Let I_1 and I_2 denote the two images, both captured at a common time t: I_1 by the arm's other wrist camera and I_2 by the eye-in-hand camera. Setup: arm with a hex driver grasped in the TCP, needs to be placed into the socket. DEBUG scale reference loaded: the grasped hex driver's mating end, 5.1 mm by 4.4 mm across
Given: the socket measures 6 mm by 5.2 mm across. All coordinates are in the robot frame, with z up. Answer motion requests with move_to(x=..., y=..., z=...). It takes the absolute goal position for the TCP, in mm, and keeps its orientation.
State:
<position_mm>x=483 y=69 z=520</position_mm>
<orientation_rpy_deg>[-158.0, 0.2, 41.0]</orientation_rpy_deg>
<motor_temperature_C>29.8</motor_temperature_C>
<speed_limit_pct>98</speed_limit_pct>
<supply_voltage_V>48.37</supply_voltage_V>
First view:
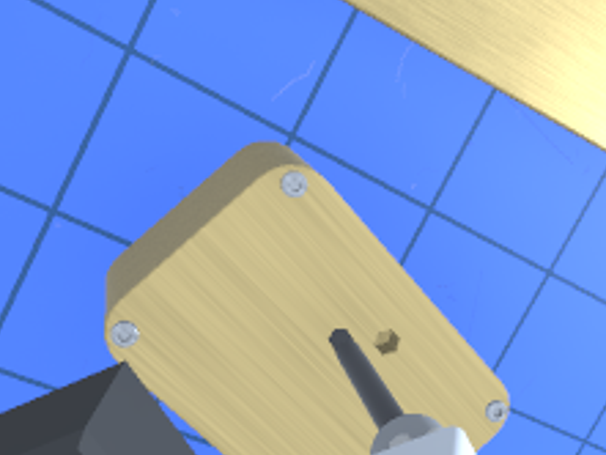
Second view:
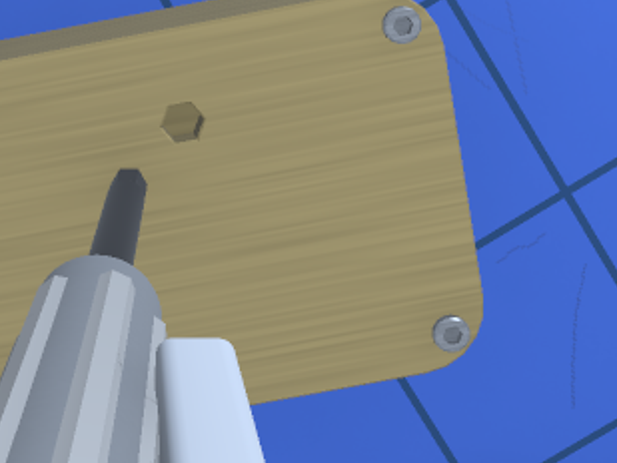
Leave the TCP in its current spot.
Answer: move_to(x=483, y=69, z=520)
